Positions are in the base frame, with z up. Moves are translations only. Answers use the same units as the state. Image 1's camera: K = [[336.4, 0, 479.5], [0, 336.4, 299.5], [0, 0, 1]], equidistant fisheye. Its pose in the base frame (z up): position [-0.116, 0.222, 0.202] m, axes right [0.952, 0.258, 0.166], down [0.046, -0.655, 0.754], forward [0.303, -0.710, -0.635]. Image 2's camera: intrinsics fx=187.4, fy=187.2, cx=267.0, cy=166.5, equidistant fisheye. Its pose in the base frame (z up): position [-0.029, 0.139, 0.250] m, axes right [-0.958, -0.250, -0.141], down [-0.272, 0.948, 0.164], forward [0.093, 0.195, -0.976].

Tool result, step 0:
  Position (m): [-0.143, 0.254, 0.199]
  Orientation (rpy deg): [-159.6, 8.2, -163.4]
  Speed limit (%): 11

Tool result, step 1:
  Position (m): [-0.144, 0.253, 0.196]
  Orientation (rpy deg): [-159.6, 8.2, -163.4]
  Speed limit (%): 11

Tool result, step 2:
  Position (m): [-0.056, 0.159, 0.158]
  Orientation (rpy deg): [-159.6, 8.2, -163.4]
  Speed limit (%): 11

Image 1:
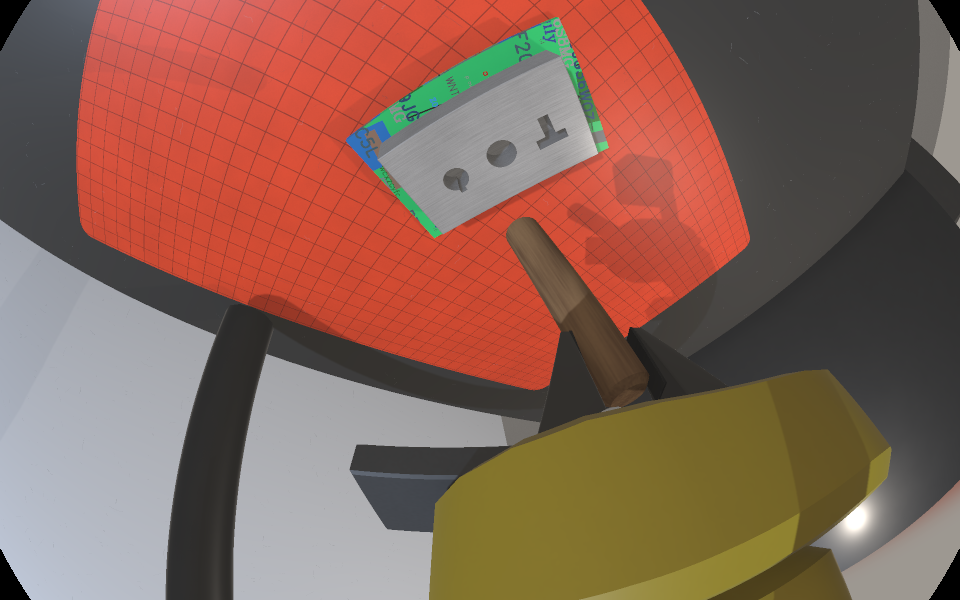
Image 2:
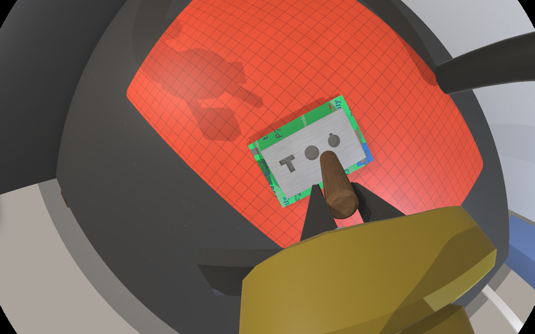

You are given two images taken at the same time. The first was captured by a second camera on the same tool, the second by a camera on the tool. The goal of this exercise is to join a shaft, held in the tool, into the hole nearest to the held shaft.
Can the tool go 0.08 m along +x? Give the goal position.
[0.024, 0.159, 0.158]
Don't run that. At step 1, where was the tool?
[-0.144, 0.253, 0.196]
